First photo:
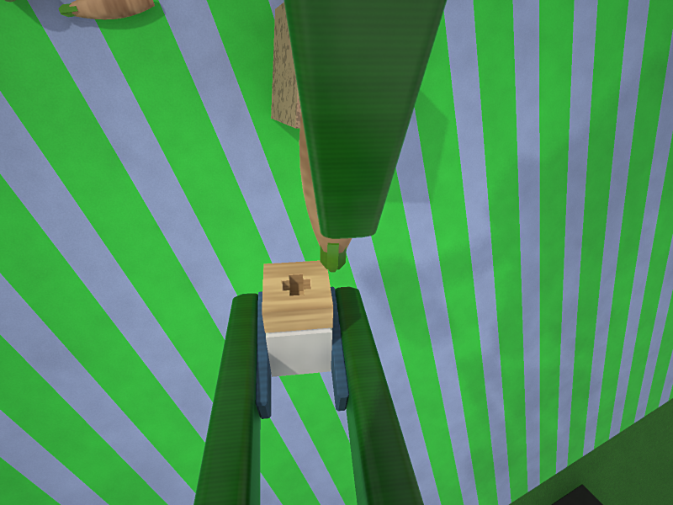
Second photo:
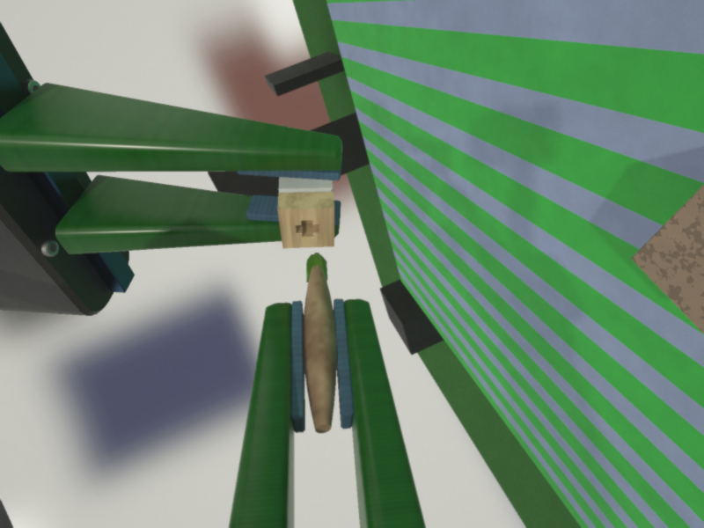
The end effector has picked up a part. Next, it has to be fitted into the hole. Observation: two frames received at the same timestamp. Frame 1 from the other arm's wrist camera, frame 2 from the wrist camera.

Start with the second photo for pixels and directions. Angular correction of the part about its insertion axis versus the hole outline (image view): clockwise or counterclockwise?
counterclockwise
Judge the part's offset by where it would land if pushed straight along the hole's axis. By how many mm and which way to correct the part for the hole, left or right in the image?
1.9 mm left
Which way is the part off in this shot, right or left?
It's off to the right.
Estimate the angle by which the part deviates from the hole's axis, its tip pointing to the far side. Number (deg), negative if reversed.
0
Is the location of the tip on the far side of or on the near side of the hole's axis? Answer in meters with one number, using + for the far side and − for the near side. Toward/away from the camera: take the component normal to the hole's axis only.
+0.0075
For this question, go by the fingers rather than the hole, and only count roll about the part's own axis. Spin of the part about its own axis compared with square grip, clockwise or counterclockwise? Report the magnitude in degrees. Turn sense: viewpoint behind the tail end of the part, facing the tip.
10° clockwise
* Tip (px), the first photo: x=332, y=267
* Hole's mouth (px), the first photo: x=296, y=284
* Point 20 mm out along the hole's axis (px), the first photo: x=291, y=201
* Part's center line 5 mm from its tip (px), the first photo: x=333, y=249
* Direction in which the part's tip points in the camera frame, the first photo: [-0.03, 0.75, 0.66]
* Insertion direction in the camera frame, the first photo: [-0.03, 0.75, 0.66]
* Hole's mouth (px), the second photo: x=307, y=229
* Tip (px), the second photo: x=316, y=255
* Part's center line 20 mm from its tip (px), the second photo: x=318, y=320
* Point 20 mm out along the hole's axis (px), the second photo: x=309, y=293
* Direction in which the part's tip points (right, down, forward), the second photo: [-0.09, -0.76, 0.65]
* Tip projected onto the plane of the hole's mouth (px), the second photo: x=315, y=249
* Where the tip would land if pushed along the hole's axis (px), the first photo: x=332, y=275
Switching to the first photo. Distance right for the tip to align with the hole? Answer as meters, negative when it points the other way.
-0.0074
